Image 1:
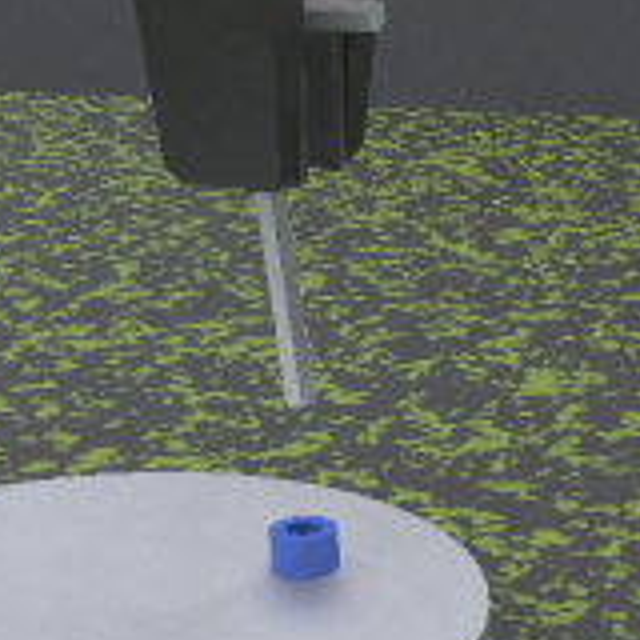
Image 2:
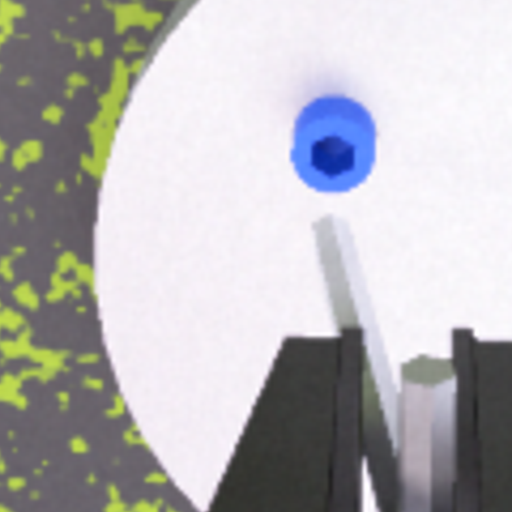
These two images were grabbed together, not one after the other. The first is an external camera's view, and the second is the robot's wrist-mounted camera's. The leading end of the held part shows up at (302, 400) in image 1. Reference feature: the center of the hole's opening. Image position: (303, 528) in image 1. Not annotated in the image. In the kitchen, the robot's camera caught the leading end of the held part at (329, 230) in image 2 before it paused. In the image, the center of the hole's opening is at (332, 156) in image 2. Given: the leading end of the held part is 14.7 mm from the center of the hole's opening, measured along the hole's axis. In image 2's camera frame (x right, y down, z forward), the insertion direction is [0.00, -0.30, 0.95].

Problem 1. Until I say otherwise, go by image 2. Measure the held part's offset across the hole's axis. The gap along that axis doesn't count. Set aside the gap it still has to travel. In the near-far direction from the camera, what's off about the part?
It's too near the camera.

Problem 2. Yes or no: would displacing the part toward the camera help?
No

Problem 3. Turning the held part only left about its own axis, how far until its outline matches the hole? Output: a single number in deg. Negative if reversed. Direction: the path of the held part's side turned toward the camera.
-5

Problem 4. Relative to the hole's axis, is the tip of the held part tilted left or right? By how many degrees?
10° left

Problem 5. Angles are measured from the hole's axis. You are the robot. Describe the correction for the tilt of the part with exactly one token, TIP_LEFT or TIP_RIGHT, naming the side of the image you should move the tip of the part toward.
TIP_RIGHT

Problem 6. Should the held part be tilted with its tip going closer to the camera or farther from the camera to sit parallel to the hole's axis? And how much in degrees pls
0°

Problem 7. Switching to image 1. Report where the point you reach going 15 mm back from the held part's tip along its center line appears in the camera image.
(282, 272)

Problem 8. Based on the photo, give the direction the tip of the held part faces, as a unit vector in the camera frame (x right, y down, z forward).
[0.11, 0.94, 0.32]

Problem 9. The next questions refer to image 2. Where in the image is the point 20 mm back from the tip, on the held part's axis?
(365, 366)

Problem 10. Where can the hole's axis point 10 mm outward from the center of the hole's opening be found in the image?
(327, 210)

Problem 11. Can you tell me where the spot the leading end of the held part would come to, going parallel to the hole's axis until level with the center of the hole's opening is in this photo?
(336, 149)

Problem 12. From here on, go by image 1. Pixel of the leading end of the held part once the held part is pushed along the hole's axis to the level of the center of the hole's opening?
(307, 530)
